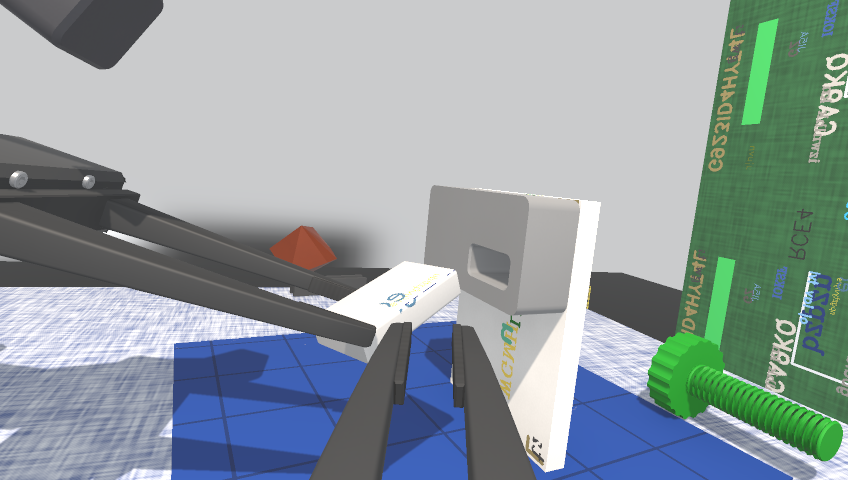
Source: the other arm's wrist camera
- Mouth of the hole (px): (487, 265)
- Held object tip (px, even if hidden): (431, 276)
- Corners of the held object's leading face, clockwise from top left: (405, 261), (456, 270), (460, 292), (410, 282)
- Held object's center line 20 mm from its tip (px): (398, 299)
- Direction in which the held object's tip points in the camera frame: [0.65, -0.38, 0.66]
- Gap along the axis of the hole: 29.4 mm
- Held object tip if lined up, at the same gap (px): (428, 265)
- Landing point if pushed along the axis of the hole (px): (491, 276)

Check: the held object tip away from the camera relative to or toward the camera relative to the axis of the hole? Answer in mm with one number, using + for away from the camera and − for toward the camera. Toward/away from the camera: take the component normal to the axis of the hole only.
-3.4

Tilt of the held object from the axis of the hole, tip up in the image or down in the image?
Up

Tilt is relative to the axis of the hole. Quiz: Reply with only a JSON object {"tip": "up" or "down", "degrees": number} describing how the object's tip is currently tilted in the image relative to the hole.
{"tip": "up", "degrees": 25}

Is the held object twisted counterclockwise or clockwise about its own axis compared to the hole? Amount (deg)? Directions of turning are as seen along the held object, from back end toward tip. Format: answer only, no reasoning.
0°

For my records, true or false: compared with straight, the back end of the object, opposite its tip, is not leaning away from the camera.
True

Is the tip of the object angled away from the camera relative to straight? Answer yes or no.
yes

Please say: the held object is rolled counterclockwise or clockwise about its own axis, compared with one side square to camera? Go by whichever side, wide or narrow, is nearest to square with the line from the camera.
Clockwise
